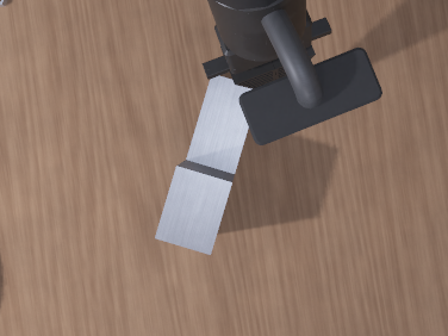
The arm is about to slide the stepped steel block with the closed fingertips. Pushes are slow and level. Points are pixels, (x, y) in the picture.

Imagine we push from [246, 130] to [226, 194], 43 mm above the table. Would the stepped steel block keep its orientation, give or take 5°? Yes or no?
No
